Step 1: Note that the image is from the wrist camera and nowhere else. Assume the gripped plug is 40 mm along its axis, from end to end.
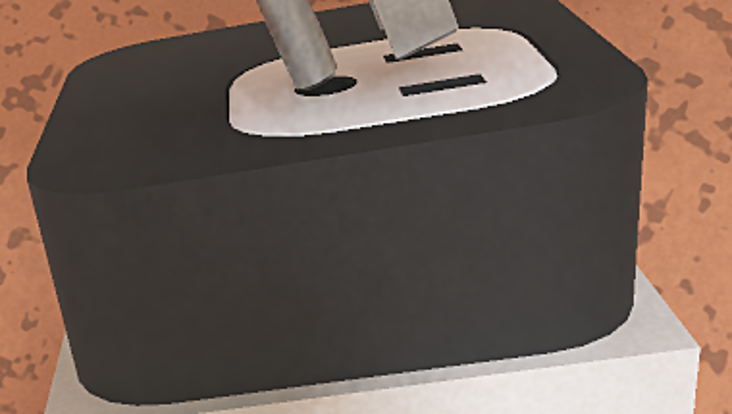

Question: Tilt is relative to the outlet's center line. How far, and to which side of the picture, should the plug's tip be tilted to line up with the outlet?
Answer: 17.8° to the left

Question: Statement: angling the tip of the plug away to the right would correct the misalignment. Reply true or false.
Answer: false

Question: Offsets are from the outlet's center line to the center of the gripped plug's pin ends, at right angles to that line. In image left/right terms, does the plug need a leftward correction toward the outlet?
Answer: No

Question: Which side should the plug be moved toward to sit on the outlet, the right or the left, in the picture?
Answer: right

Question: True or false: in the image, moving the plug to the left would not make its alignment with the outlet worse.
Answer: False
